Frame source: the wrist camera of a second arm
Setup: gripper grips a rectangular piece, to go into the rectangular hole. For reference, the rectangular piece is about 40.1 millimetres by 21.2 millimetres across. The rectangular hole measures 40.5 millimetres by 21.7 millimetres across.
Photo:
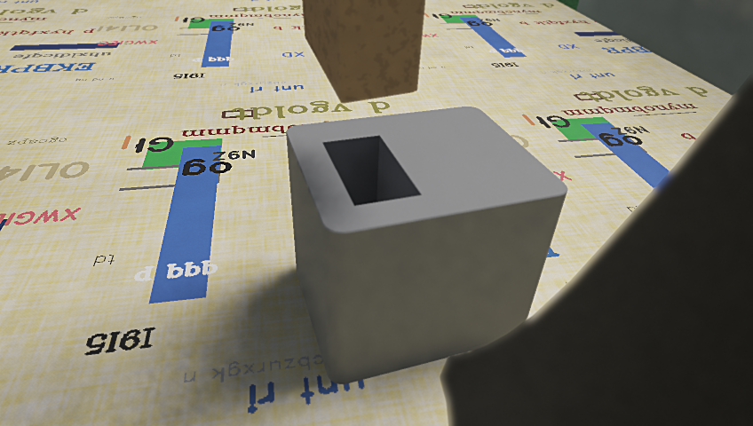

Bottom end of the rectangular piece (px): [356, 65]
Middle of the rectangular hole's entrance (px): [368, 166]
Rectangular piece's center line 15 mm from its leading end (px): [356, 13]
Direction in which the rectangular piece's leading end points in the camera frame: [-0.02, 0.73, 0.69]
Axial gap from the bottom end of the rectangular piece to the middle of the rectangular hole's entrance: 35 mm
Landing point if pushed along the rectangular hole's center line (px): [355, 168]

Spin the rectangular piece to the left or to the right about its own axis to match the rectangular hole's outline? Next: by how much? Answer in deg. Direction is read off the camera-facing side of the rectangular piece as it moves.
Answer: Left, 1 degree

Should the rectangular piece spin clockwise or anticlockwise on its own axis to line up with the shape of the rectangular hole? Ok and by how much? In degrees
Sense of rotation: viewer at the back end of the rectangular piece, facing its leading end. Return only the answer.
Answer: Clockwise, 1 degree

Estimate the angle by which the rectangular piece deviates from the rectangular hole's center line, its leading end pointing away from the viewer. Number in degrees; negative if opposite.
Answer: +7

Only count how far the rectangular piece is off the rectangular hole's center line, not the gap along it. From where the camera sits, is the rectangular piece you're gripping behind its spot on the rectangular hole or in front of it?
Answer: In front

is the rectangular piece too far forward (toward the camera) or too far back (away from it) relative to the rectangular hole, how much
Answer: too far forward, 1 mm

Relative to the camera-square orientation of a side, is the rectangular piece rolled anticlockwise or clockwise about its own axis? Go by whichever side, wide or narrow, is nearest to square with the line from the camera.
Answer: Anticlockwise
